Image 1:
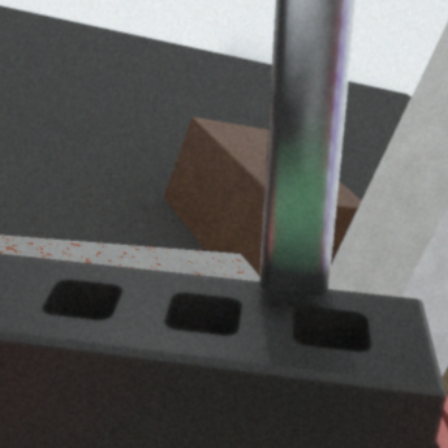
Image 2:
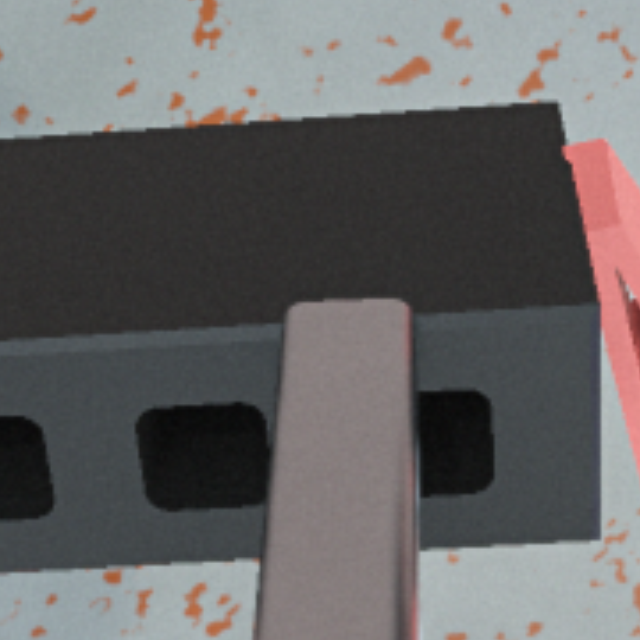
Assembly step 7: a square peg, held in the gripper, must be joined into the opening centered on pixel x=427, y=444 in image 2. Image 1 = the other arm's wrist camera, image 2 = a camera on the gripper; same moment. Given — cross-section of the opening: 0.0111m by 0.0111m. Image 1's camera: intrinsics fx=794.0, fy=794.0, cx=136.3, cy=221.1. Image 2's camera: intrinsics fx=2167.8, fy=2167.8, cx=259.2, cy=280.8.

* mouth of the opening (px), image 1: (331, 328)
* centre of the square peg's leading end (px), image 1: (293, 279)
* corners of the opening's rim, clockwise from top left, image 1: (293, 304), (367, 312), (372, 354), (292, 344)
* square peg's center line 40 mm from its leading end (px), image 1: (312, 25)
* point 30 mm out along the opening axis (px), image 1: (359, 135)
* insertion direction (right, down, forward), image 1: [-0.02, 0.90, 0.43]
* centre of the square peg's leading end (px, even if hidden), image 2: (350, 353)
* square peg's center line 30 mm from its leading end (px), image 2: (341, 580)
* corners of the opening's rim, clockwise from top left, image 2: (357, 395), (491, 387), (495, 493), (365, 500)
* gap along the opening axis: 1.5 mm
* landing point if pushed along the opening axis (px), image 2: (350, 343)
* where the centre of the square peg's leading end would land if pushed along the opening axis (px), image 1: (292, 287)

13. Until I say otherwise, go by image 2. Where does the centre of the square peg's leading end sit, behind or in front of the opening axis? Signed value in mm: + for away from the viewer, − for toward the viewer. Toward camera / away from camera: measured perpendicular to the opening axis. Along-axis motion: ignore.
-10.7

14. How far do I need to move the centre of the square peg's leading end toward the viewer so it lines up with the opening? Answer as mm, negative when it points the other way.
-10.7

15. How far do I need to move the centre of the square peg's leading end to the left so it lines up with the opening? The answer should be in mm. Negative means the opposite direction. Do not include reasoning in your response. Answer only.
-5.9

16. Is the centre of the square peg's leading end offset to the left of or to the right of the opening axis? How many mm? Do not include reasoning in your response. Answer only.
left, 5.9 mm

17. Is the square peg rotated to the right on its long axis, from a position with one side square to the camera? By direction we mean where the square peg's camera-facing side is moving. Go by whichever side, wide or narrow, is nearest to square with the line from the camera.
no

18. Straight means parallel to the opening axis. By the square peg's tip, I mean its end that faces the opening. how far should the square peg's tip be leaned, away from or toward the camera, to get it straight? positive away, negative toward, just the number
-3°

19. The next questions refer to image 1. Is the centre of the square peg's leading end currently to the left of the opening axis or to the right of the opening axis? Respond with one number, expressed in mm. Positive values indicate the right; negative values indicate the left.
-6.5

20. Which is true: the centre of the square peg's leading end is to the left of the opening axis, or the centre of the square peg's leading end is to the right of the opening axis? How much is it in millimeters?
left, 6.5 mm

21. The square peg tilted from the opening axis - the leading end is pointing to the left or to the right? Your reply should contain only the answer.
right

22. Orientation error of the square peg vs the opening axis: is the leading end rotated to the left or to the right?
right
